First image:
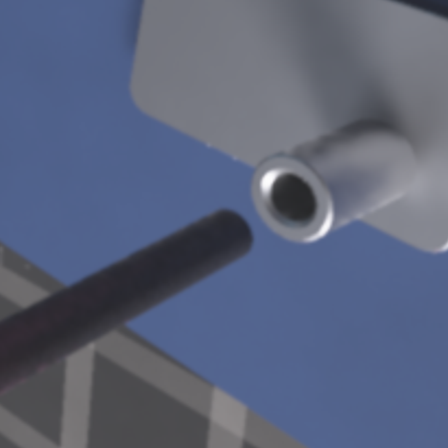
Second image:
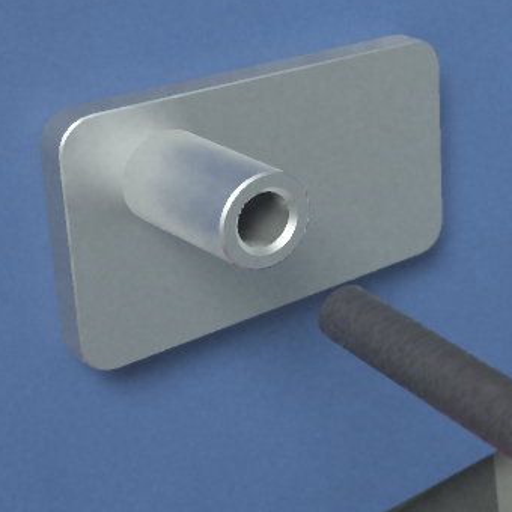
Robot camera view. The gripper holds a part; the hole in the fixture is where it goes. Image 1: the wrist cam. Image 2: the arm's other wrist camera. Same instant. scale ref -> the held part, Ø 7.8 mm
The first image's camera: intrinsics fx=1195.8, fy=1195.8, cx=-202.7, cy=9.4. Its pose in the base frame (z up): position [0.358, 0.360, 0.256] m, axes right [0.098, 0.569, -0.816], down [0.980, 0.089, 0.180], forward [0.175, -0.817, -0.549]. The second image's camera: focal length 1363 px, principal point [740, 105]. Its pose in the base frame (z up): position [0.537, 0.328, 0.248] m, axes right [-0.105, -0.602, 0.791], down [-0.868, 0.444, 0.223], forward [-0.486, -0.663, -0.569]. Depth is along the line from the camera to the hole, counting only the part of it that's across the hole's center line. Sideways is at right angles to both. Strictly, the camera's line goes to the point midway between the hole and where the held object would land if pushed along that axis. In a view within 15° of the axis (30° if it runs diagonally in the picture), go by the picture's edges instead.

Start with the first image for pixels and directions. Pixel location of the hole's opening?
[289, 198]

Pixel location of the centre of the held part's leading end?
[229, 233]

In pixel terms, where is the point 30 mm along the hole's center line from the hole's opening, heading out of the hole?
[174, 250]

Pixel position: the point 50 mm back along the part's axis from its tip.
[13, 349]

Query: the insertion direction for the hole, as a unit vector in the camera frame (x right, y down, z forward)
[0.82, -0.18, 0.55]

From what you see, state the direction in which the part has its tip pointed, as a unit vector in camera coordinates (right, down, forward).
[0.77, -0.18, 0.61]

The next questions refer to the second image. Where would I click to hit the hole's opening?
[267, 221]

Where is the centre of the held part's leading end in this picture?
[344, 312]

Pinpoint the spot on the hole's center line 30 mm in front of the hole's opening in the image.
[400, 282]

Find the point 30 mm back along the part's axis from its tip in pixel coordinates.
[484, 400]

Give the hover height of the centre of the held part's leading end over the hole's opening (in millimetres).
24.9 mm

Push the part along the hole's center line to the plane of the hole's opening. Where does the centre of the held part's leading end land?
[236, 259]

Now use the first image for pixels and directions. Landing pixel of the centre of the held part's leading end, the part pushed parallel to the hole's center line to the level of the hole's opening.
[323, 190]

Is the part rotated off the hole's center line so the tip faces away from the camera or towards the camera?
away

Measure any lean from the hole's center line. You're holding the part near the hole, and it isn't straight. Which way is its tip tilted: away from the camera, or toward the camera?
away

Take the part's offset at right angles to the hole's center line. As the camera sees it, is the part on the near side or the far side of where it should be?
the near side

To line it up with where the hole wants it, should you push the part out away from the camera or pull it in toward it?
Push out

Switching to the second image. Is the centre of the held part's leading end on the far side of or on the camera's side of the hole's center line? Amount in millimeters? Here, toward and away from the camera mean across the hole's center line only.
camera's side, 1.6 mm

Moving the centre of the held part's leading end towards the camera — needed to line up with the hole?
no
